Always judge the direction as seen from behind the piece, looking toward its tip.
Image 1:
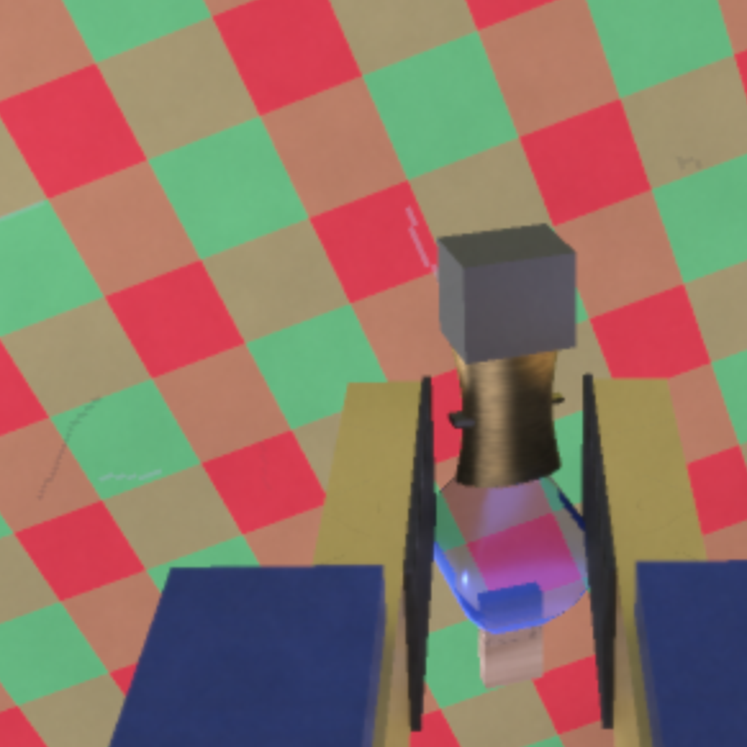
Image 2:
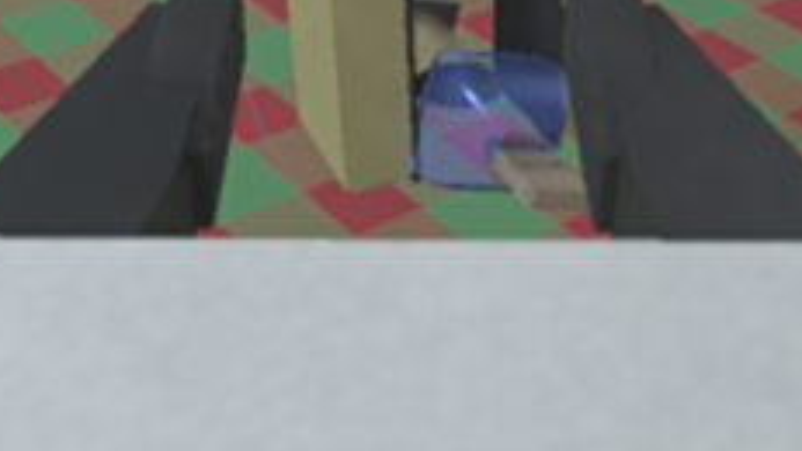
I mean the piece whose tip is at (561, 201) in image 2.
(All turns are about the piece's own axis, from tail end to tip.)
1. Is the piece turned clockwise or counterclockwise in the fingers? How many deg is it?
counterclockwise, 18°
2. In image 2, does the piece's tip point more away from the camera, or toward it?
toward
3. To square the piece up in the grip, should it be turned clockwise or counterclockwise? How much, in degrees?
clockwise, 18°
